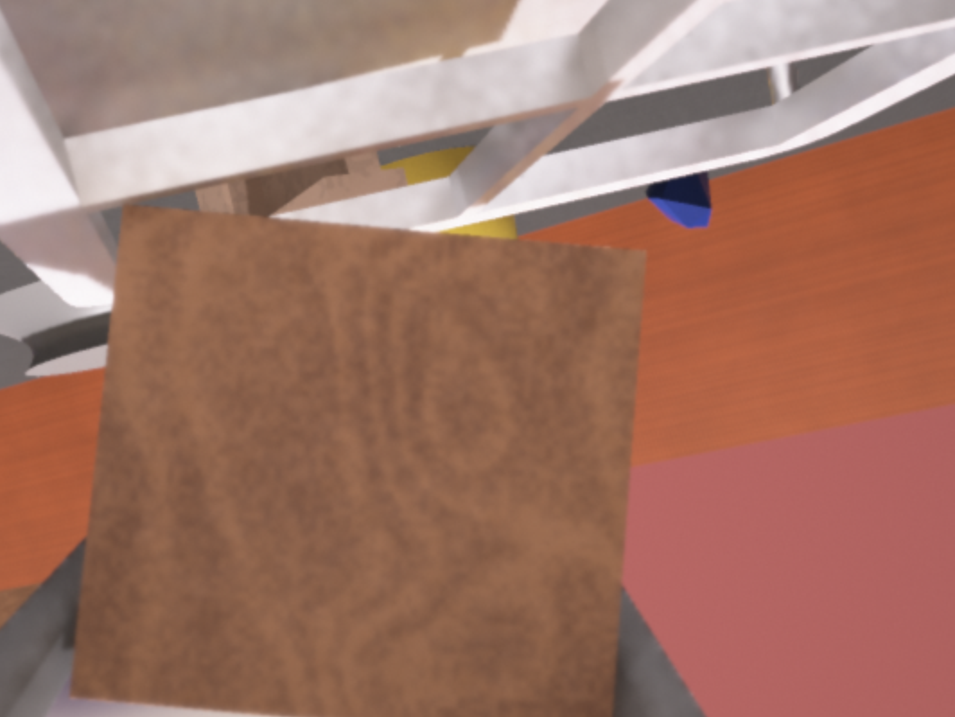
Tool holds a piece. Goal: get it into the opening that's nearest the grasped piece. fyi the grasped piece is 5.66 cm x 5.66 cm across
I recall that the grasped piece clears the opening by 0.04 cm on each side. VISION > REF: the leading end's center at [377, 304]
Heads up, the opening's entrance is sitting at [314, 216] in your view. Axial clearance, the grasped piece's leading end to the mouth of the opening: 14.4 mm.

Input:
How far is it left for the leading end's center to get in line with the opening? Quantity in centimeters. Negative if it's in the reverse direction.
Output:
0.57
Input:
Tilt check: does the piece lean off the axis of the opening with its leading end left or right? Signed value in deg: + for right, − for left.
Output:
18
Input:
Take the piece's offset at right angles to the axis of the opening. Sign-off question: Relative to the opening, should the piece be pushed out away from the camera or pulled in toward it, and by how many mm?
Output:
Out away from the camera, 5.7 mm
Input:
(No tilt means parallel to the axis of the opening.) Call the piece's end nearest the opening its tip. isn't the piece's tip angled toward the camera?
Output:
no
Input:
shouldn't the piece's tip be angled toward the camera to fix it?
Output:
yes
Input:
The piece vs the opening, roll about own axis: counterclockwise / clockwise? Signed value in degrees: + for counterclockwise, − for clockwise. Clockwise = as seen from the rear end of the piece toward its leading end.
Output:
7
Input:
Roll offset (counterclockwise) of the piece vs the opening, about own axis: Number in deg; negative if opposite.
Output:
7
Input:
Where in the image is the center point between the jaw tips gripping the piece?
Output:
[355, 540]
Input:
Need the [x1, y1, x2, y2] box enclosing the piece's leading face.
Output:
[123, 203, 646, 370]
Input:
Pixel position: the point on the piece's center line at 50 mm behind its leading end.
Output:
[343, 672]
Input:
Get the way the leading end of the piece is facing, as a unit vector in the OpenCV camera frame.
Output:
[0.09, -0.99, 0.06]
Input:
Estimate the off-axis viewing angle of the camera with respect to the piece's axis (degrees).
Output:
73°
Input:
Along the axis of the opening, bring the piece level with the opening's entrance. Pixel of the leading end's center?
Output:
[352, 197]
